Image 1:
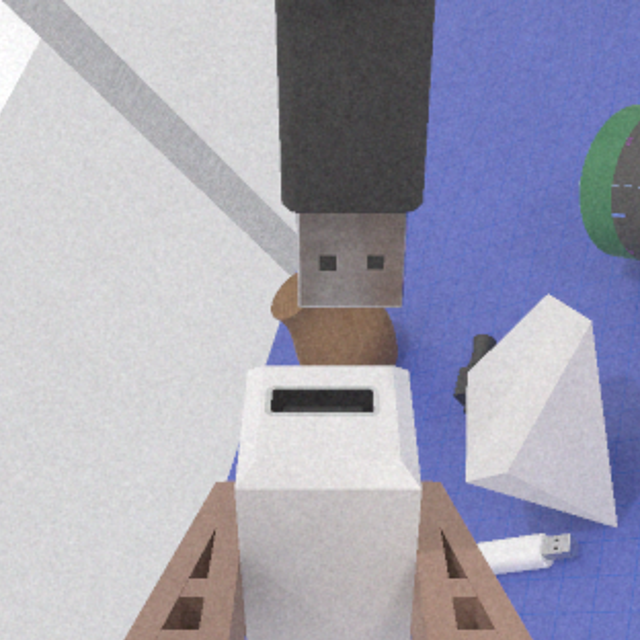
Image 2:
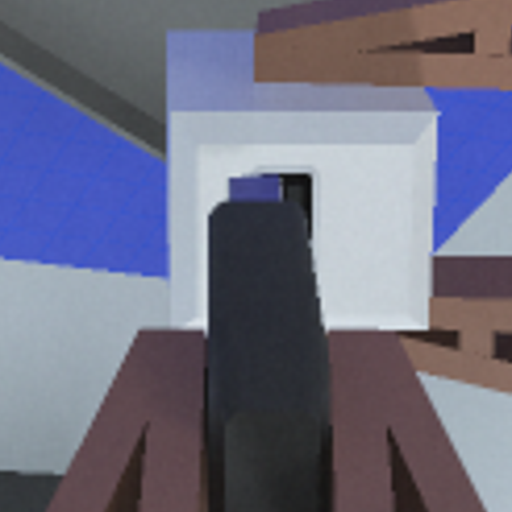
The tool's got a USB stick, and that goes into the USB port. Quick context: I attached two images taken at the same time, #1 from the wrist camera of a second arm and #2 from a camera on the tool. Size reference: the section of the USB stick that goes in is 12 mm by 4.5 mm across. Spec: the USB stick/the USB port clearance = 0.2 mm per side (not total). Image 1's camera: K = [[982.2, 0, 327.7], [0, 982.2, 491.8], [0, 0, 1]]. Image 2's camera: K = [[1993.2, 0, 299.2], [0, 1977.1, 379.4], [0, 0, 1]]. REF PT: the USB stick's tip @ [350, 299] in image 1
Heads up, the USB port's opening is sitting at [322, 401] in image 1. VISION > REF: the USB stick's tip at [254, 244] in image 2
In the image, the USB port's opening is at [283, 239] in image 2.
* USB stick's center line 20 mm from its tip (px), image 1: [352, 125]
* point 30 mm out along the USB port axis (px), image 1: [321, 159]
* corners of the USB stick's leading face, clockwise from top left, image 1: [299, 290], [400, 290], [403, 308], [298, 309]
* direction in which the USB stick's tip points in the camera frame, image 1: [0.00, 0.78, 0.63]
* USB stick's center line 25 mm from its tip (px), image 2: [261, 347]
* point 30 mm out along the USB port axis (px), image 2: [310, 354]
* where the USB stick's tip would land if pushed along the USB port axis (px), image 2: [246, 204]
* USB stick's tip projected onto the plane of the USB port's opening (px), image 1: [349, 385]

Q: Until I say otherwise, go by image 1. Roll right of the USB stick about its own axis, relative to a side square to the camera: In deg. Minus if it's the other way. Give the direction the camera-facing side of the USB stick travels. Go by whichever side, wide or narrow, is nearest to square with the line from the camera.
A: 2

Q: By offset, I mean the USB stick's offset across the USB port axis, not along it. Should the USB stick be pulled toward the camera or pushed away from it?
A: pulled

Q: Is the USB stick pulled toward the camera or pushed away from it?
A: pushed

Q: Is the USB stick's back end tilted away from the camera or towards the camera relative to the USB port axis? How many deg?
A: 2 degrees away

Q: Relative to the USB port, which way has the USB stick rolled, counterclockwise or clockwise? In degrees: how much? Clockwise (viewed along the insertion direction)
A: 1 degree counterclockwise
